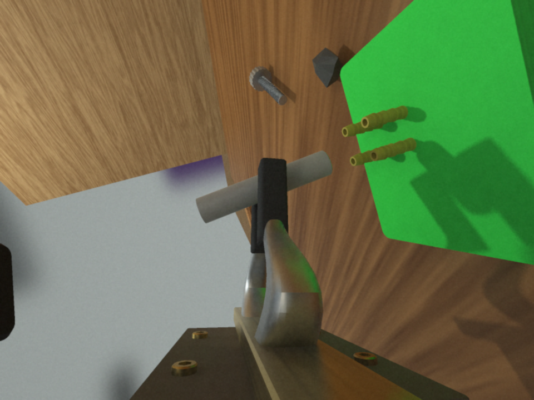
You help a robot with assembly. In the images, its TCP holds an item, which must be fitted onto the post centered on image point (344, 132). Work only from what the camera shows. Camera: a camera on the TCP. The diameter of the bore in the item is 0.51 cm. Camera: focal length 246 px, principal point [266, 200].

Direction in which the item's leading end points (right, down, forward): [0.93, -0.36, 0.08]
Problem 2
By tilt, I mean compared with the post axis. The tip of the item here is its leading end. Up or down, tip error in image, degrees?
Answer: Up 5°
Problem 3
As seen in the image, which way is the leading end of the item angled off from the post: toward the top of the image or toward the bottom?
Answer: top
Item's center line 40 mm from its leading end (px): [216, 205]
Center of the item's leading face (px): [326, 162]
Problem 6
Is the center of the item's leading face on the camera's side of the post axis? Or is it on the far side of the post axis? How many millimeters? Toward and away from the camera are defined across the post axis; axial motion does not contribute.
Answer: Camera's side, 5.9 mm
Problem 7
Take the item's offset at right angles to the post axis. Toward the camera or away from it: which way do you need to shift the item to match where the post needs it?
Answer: Away
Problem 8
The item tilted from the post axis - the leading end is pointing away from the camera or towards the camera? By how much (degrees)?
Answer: Towards, 10 degrees
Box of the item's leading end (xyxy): [320, 150, 332, 174]
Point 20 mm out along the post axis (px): [298, 144]
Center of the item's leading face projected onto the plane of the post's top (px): [360, 152]
